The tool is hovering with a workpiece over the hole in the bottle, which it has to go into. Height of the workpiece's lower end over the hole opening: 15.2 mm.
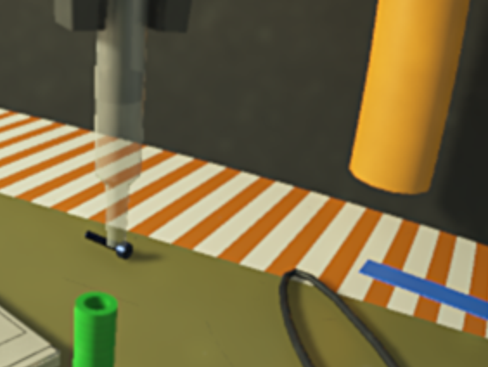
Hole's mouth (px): (96, 303)
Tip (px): (116, 243)
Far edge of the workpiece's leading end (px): (116, 239)
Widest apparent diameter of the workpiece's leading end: 18 px
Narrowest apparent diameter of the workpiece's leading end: 9 px
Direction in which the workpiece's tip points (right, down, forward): [-0.05, 0.88, 0.48]
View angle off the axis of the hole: 57.0 deg
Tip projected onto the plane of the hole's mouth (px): (113, 293)
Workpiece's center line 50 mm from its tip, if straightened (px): (129, 47)
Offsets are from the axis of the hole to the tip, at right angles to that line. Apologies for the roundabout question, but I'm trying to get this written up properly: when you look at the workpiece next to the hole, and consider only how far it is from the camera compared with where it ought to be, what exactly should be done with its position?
Move it closer to the camera
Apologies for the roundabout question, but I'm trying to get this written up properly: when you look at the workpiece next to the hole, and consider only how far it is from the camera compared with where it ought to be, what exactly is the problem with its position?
It's too far from the camera
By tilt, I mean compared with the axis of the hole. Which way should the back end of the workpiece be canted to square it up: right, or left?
It should be canted right.
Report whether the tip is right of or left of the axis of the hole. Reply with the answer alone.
Right
